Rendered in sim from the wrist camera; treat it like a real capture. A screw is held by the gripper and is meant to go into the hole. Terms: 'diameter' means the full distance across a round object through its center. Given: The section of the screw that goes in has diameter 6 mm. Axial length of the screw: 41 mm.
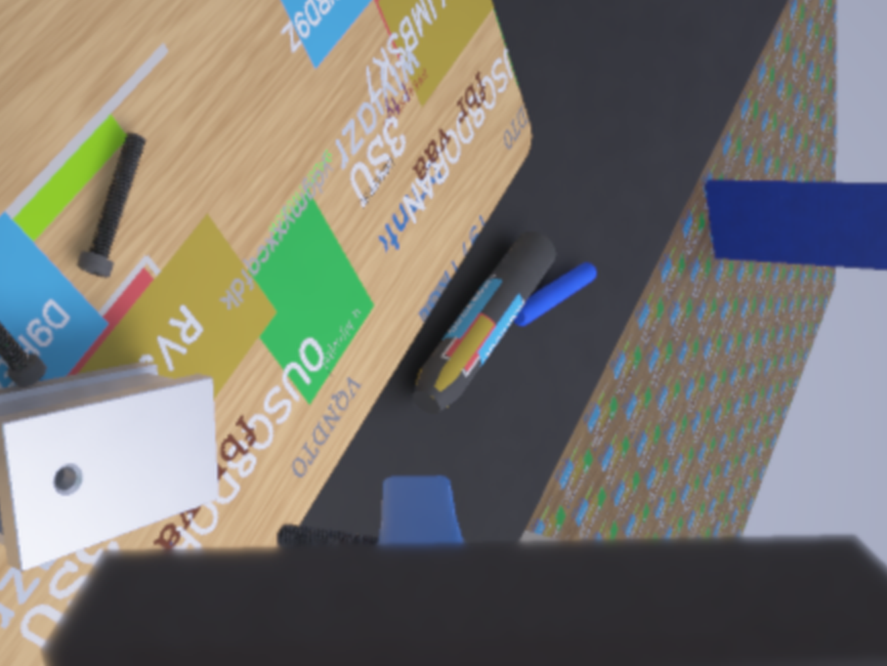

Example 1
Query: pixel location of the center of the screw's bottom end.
(284,537)
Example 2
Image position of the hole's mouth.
(68,479)
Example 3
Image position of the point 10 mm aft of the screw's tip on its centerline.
(323,543)
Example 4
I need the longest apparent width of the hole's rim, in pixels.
25
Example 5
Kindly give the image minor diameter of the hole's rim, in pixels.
21
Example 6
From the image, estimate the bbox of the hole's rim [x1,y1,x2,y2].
[56, 467, 79, 491]
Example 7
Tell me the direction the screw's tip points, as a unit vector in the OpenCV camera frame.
[-0.85, -0.07, 0.52]
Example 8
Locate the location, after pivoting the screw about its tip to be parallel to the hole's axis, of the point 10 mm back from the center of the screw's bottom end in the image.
(321,550)
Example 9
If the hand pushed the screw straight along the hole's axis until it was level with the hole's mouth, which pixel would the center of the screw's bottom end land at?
(69,461)
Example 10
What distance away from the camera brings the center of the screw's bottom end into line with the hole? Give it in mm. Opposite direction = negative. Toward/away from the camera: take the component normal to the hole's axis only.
1.6
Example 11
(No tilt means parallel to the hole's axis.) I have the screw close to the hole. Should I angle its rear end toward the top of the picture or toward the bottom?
Bottom
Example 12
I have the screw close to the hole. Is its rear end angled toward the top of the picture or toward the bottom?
Top
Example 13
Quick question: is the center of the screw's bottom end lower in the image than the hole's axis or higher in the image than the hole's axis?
higher
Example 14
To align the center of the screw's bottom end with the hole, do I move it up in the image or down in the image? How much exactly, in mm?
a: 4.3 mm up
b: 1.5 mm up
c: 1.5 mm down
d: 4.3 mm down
d
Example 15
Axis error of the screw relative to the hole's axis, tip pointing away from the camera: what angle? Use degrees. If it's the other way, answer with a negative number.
-1
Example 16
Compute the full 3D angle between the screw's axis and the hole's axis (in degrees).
8
